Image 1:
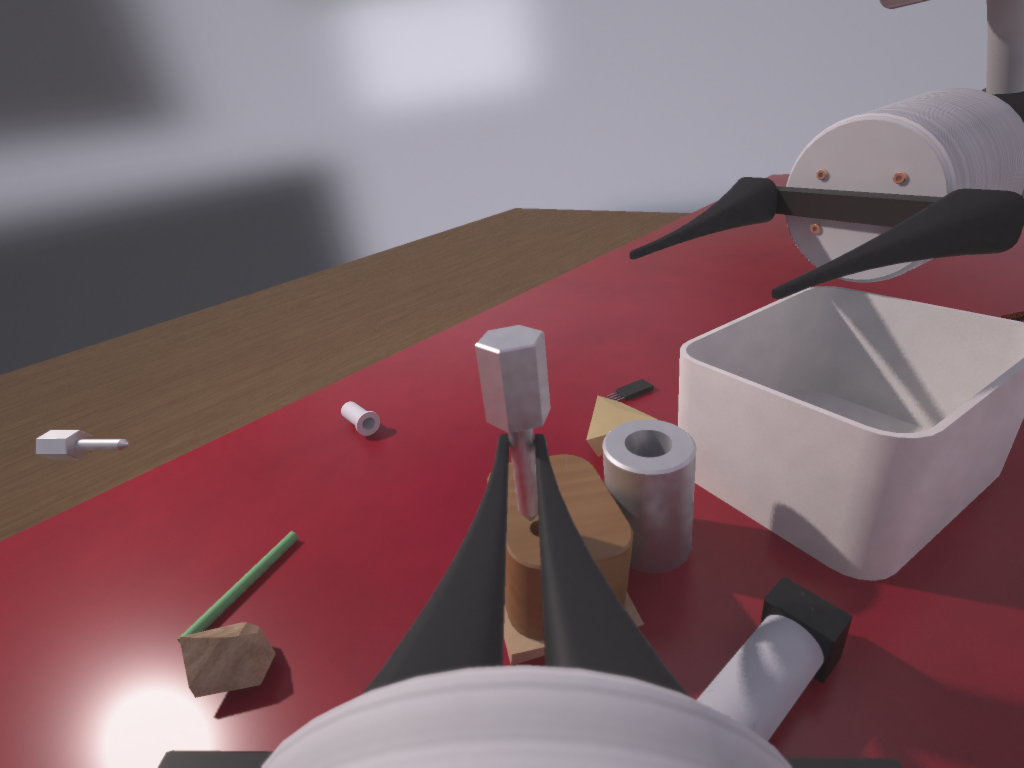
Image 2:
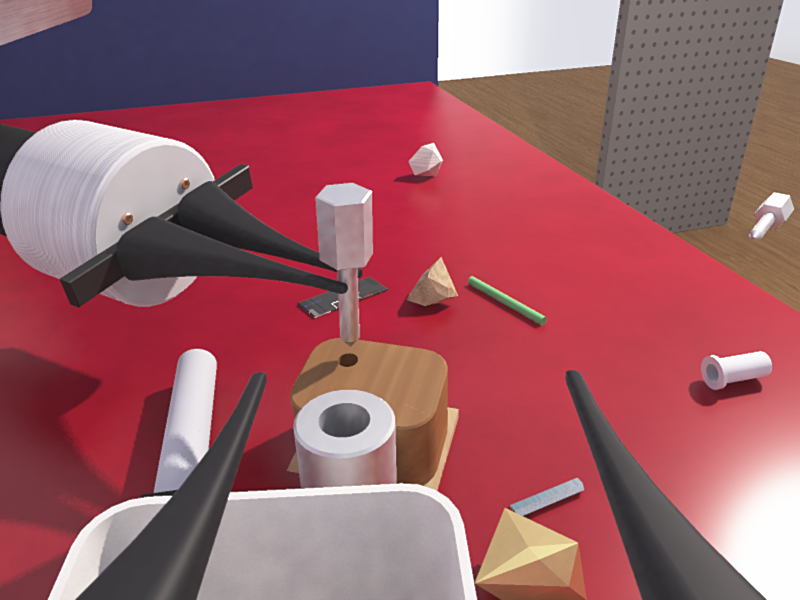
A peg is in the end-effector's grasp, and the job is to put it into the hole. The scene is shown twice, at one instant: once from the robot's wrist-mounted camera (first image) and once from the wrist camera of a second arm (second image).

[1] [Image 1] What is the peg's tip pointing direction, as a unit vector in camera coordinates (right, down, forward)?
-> [0.11, 0.89, 0.44]

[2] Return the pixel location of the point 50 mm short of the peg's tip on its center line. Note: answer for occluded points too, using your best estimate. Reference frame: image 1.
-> (515, 390)

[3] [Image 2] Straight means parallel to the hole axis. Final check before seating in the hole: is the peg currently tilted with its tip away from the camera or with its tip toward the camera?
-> It is tilted with its tip 4° toward the camera.

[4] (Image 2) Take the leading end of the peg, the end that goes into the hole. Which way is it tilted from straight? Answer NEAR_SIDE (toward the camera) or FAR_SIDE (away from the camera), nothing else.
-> NEAR_SIDE

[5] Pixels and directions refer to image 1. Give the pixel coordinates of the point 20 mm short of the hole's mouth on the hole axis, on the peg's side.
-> (542, 482)

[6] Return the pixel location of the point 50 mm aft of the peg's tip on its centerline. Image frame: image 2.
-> (345, 236)

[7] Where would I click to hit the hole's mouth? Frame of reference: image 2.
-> (348, 360)

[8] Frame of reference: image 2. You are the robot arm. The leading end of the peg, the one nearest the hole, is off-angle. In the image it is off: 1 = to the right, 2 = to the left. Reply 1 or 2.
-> 2

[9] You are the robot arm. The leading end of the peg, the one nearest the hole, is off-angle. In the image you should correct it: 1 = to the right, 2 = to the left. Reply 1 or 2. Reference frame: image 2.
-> 1

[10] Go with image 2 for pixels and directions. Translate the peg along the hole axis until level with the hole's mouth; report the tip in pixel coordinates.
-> (351, 354)

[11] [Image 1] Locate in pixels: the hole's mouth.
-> (541, 528)

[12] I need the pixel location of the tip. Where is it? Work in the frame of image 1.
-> (530, 519)

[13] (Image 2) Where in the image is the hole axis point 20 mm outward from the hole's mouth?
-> (343, 322)

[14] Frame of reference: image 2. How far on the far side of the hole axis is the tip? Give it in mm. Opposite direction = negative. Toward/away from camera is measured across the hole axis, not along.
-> 3

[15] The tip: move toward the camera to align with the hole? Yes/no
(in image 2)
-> yes

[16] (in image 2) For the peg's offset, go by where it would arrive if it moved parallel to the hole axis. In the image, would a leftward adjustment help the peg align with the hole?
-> Yes

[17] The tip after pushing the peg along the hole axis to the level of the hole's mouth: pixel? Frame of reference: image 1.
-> (530, 529)

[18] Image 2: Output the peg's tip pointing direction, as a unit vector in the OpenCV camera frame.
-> [0.00, 0.84, 0.54]

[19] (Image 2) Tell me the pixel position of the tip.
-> (350, 345)
